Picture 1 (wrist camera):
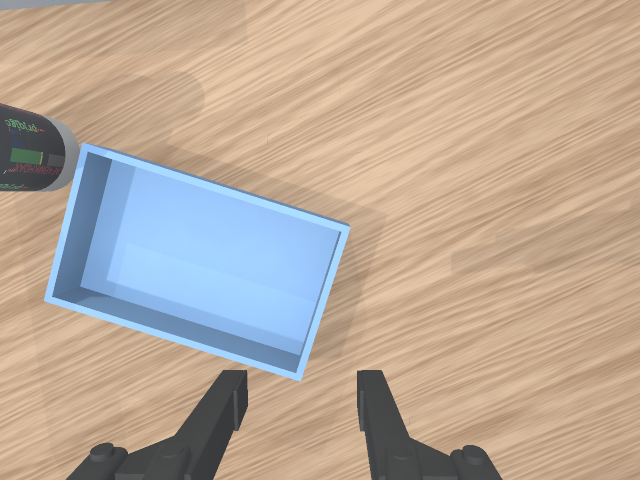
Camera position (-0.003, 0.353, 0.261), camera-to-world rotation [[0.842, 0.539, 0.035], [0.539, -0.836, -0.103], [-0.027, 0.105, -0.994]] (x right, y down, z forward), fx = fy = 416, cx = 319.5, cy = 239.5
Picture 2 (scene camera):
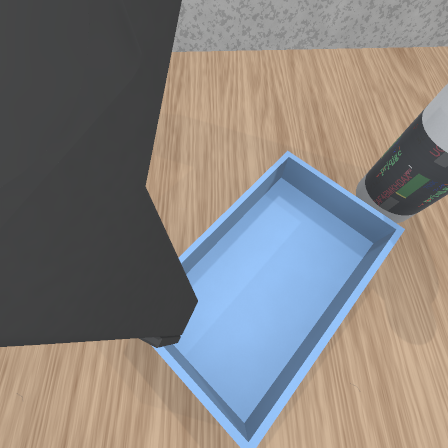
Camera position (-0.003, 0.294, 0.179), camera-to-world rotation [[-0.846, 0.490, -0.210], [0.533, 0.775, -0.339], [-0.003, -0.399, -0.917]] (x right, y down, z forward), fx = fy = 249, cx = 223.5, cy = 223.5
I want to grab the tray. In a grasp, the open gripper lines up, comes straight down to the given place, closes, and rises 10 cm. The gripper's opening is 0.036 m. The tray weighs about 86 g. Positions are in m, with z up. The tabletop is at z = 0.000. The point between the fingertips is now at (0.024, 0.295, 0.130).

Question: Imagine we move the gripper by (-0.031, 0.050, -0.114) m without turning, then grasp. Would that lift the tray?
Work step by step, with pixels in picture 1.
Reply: Open fingertips: (286, 202) and (347, 202)
Their height above the table: 0.016 m
Way in: a finger hits the tray at (283, 213).
Answer: No.
